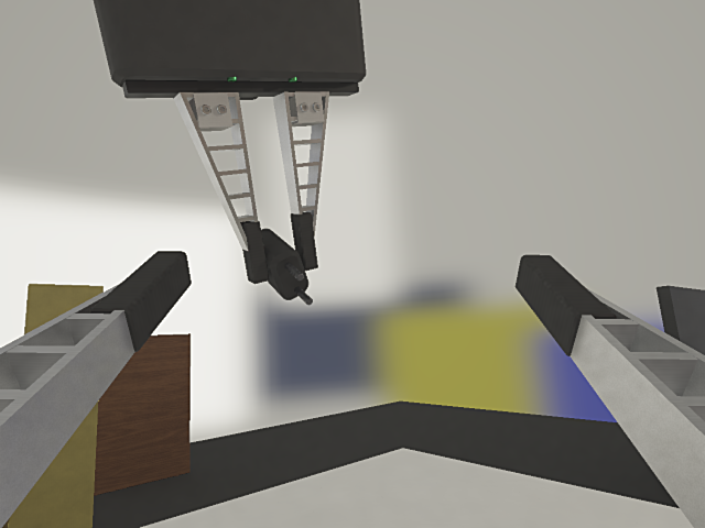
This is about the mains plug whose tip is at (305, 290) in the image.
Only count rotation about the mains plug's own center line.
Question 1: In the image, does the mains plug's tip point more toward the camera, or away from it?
Toward
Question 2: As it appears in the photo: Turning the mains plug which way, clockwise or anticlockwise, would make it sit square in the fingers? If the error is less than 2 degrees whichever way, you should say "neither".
Clockwise
